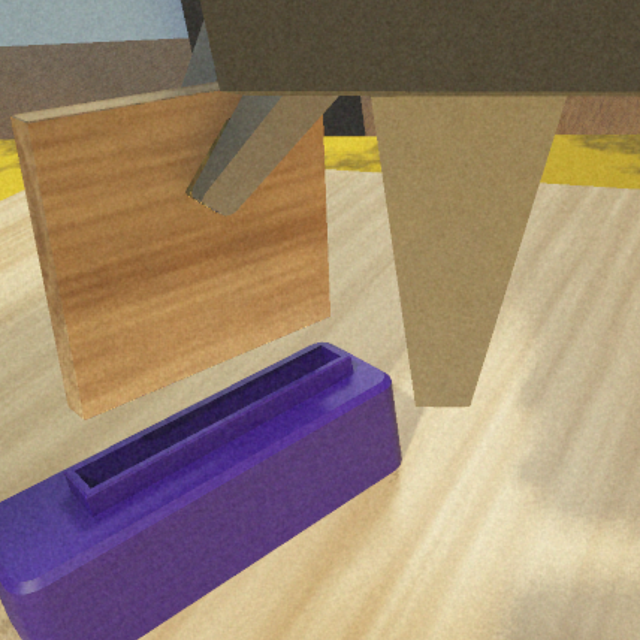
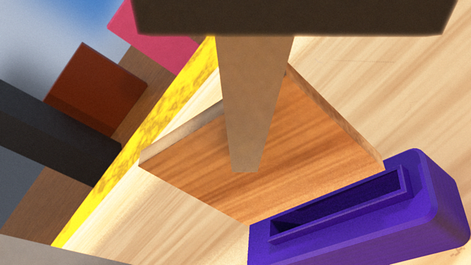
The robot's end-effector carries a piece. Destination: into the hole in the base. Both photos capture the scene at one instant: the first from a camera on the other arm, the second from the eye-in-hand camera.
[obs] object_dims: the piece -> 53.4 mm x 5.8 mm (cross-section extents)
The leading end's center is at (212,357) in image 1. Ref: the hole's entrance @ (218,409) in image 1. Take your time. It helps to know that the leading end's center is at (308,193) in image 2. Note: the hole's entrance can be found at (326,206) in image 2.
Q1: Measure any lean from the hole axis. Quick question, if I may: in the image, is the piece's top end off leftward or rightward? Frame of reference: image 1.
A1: It is off 6.5° rightward.
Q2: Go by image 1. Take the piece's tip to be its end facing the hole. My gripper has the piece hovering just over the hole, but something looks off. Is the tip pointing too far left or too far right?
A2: Too far left.
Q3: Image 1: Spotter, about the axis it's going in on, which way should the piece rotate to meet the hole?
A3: Clockwise
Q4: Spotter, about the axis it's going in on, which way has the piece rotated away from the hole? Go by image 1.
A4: Counterclockwise
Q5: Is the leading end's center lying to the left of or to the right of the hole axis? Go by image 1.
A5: Right
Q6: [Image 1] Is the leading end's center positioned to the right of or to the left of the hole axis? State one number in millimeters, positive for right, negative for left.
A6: 1.2
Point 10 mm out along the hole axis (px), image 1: (207,365)
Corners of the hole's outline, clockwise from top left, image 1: (74,470), (320,345), (341,356), (90,488)
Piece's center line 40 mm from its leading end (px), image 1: (189,149)
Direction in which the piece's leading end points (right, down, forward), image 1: [-0.01, 0.90, 0.43]
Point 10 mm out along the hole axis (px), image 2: (308,195)
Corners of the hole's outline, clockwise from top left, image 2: (270,220), (397,169), (400,188), (269,236)
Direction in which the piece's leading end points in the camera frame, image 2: [0.66, 0.48, 0.57]
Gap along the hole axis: 11.3 mm
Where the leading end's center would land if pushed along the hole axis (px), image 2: (329,206)
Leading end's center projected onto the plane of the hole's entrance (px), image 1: (224,407)
